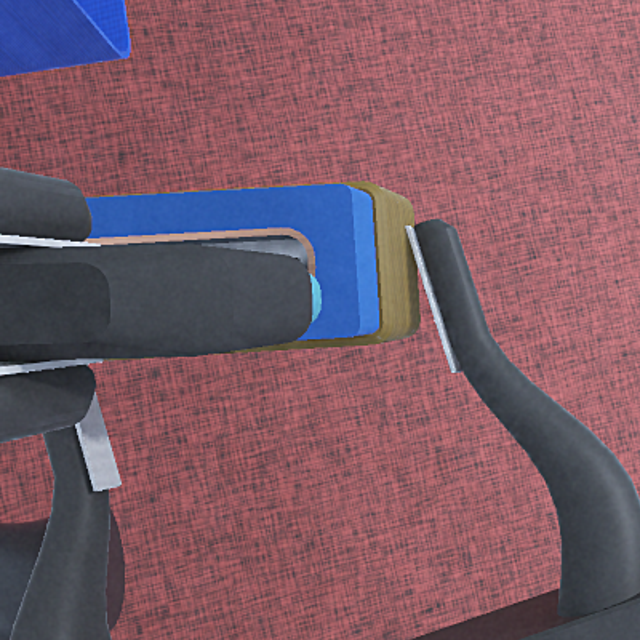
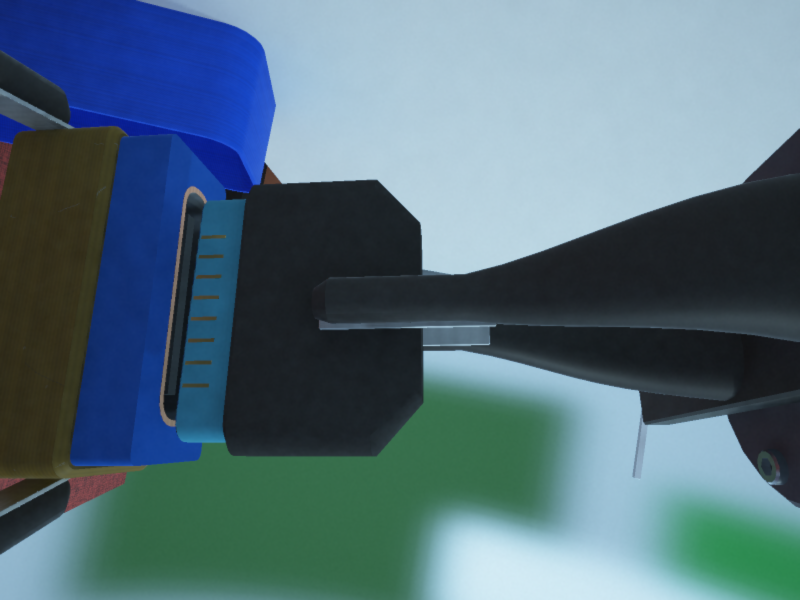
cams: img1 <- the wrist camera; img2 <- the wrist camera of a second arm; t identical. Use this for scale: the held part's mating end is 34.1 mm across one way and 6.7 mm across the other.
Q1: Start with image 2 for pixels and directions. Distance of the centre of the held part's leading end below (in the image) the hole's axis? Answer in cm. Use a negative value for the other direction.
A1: 0.20

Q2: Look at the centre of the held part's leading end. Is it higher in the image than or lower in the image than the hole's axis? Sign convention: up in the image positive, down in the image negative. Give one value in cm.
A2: -0.20

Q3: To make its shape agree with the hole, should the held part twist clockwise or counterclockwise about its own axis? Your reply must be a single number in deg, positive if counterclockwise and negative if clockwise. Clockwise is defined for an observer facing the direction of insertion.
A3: 2

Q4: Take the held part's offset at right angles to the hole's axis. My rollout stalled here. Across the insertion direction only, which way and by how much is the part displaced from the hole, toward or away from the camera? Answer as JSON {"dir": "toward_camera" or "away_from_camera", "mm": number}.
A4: {"dir": "toward_camera", "mm": 4.5}

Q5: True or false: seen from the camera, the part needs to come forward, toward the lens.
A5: False

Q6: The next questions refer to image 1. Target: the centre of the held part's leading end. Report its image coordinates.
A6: (172, 301)

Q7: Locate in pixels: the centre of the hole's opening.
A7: (163, 270)

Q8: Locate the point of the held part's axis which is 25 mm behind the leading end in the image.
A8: (7, 304)

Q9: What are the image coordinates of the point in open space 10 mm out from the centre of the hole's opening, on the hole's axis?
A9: (111, 268)

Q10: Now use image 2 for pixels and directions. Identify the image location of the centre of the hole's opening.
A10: (187, 301)

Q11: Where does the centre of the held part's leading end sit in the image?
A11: (200, 315)

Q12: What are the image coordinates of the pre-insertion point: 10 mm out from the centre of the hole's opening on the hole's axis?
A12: (252, 299)

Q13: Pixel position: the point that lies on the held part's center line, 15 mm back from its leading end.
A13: (306, 312)

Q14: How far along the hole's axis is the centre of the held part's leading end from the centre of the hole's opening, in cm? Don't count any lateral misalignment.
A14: 0.42 cm

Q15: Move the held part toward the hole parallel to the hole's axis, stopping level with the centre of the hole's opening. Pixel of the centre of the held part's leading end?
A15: (171, 315)

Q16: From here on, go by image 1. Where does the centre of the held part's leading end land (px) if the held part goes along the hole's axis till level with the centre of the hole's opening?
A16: (191, 301)
